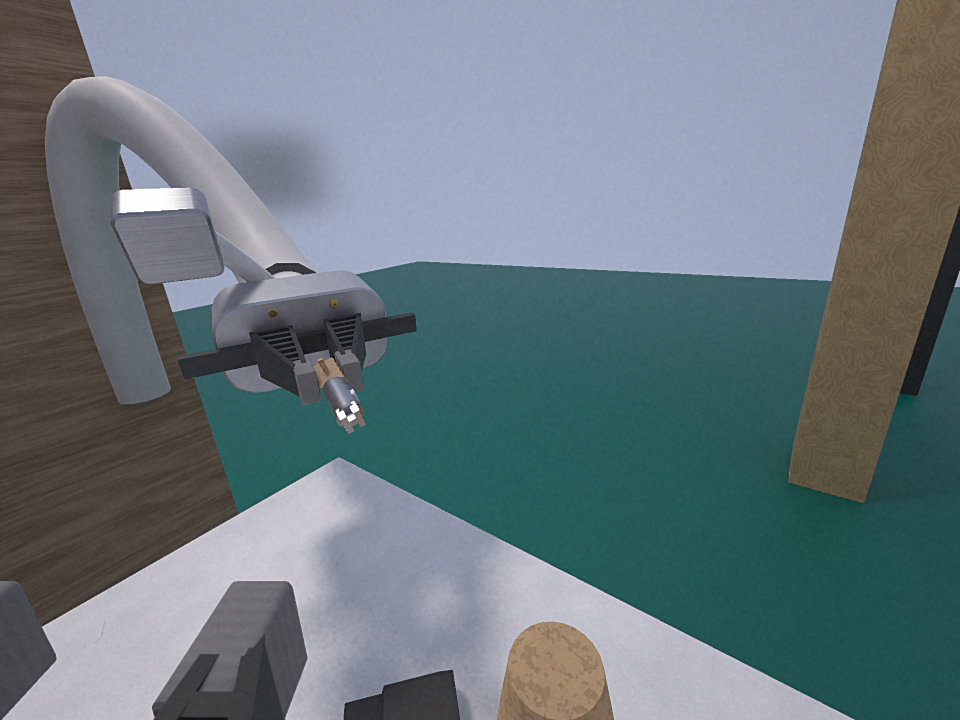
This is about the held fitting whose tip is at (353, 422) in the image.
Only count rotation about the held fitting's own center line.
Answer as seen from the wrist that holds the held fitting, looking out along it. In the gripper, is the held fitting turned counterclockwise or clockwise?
clockwise

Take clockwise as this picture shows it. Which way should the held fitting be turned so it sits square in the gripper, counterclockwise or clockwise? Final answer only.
clockwise

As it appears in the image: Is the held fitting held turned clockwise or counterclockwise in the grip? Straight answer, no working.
counterclockwise

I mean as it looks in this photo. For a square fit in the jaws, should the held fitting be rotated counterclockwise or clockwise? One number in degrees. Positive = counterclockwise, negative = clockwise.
-15

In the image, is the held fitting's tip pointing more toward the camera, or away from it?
toward
